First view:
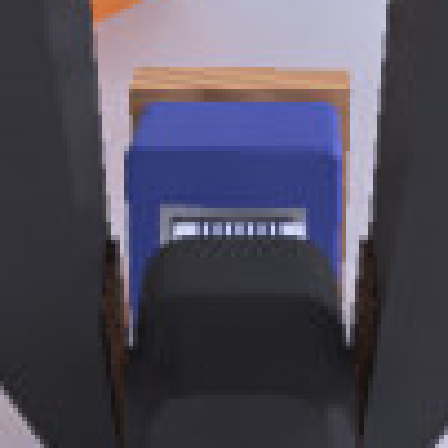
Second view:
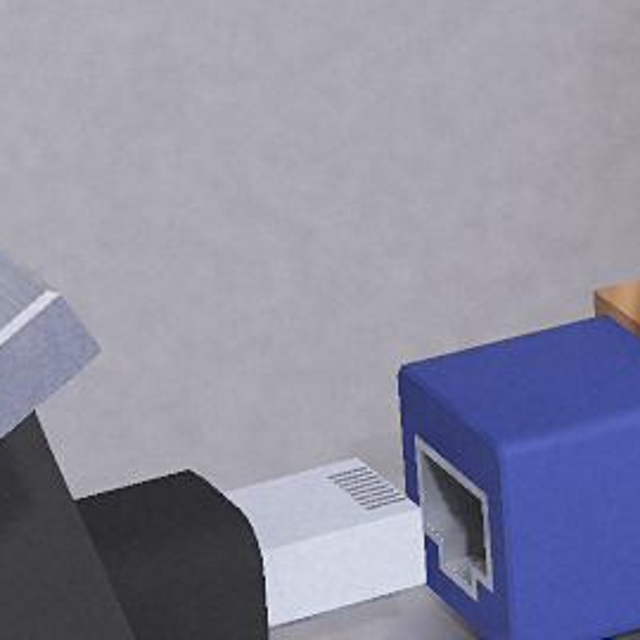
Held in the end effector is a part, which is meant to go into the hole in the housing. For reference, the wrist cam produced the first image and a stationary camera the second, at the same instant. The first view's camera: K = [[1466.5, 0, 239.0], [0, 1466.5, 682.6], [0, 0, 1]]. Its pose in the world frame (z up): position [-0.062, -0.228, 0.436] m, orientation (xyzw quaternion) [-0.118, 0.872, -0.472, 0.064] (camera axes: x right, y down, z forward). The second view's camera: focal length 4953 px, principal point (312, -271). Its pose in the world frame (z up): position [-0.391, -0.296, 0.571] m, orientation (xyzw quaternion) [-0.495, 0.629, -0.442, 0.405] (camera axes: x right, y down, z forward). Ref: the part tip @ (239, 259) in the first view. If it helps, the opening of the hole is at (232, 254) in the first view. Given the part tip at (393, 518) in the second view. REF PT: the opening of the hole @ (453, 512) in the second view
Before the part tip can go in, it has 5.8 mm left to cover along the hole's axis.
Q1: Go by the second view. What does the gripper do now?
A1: Move the part 0.8 mm toward the bottom of the picture and 1.3 mm away from the viewer. Then push it straight in.
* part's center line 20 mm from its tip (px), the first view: (239, 334)
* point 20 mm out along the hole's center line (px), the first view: (223, 326)
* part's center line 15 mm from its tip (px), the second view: (227, 564)
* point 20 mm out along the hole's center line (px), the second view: (230, 571)
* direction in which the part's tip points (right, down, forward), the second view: [0.90, -0.18, 0.40]
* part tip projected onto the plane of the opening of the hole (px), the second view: (457, 502)
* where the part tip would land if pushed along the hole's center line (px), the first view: (241, 240)
